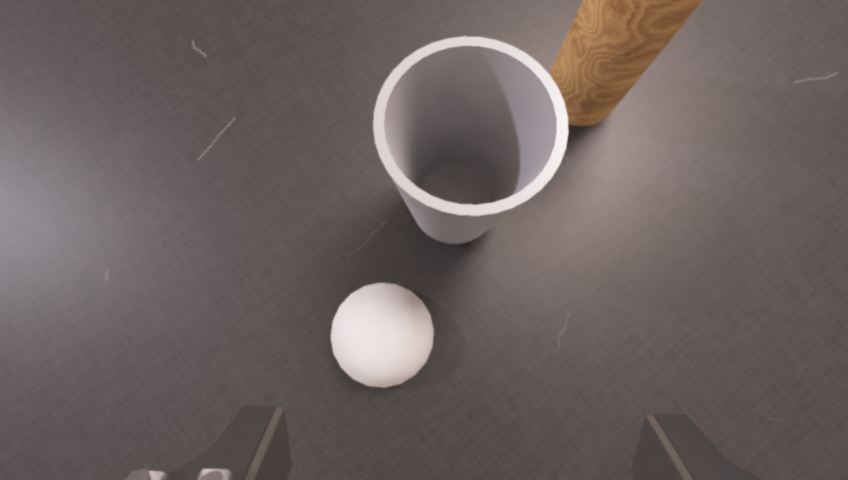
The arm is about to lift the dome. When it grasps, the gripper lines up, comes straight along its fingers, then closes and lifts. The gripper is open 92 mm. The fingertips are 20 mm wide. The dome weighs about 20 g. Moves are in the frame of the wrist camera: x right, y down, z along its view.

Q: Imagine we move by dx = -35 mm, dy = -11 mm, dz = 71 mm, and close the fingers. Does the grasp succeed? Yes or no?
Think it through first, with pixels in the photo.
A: Open fingertips: (256, 337) and (473, 341)
Their height above the table: 32 mm
Way in: clear.
Between the pads: nothing. They close 3 mm short of it.
Answer: No

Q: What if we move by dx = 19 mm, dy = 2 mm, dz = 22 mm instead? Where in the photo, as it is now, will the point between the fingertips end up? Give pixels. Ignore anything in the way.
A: (517, 412)

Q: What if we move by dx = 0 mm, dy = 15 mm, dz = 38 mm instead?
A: (452, 434)
